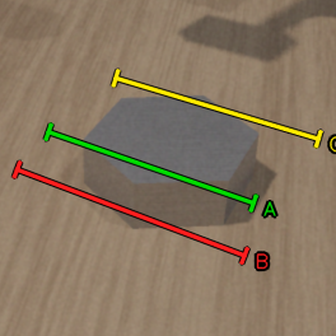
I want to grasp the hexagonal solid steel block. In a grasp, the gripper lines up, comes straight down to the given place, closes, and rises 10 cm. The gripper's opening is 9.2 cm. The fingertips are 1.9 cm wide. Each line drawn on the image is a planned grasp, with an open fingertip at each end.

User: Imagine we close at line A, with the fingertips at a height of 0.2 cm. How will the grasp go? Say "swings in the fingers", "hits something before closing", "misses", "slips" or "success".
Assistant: success
